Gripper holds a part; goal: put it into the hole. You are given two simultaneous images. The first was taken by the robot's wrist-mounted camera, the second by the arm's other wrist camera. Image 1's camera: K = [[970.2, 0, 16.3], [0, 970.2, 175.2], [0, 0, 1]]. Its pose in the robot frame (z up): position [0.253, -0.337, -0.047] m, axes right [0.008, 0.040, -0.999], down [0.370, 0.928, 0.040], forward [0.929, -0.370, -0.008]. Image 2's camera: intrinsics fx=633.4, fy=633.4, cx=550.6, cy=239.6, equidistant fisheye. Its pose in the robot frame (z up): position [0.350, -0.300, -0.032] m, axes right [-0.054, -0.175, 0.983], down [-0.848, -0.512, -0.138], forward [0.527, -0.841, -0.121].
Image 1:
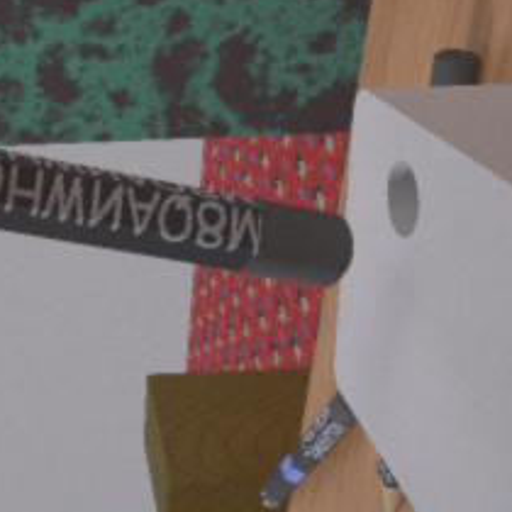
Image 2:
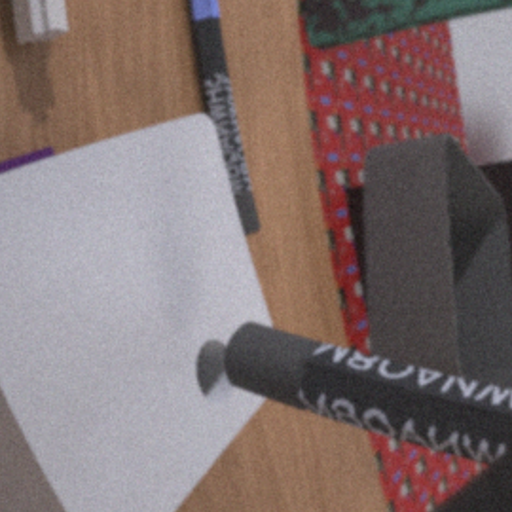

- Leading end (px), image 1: [335, 251]
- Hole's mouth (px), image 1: [402, 199]
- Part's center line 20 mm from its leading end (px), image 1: [206, 227]
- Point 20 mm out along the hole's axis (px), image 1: [263, 204]
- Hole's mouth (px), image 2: [216, 371]
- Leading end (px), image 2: [240, 353]
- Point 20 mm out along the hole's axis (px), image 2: [313, 365]
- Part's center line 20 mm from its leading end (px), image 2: [351, 388]
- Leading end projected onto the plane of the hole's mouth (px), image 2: [189, 357]
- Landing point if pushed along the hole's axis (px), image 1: [413, 248]

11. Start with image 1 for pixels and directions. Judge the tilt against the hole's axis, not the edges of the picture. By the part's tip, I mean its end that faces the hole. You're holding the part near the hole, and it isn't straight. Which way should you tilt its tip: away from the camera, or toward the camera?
toward

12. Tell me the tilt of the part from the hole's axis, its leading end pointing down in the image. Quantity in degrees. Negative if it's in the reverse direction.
12

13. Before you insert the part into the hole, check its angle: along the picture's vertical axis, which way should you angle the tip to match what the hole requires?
Up

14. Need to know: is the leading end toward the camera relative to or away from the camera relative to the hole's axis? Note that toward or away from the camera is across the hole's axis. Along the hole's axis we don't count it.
Toward

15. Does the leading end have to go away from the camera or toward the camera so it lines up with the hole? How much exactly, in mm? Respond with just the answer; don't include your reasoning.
3 mm away

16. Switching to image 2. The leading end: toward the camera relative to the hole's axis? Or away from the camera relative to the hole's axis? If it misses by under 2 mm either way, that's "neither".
Toward

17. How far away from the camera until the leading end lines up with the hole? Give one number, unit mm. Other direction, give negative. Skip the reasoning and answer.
7
